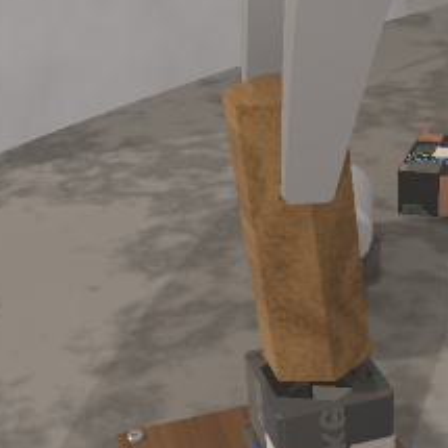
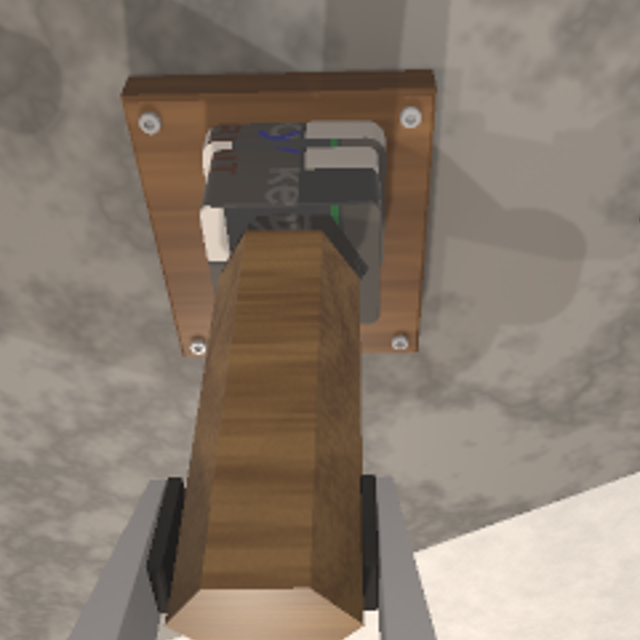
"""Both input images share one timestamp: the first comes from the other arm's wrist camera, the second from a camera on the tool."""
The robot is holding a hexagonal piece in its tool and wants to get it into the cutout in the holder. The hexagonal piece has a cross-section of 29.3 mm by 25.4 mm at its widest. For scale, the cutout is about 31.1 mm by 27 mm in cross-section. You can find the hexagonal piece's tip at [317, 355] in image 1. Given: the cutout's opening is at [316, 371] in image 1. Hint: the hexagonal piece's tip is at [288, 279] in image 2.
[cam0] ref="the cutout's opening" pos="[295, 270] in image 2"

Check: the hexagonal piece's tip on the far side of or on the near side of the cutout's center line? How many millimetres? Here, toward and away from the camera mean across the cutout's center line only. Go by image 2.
near side, 0.6 mm
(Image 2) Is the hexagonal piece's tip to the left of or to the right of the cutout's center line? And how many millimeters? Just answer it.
left, 1.2 mm
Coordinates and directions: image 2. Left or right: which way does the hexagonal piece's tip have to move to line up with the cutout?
right
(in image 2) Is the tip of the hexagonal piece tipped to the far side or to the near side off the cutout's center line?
near side
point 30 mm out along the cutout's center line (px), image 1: [311, 269]
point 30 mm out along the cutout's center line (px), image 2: [289, 370]
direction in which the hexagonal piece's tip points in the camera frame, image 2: [0.00, -0.79, 0.62]
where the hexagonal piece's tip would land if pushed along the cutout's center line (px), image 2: [289, 267]
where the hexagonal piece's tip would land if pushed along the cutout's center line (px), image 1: [317, 368]
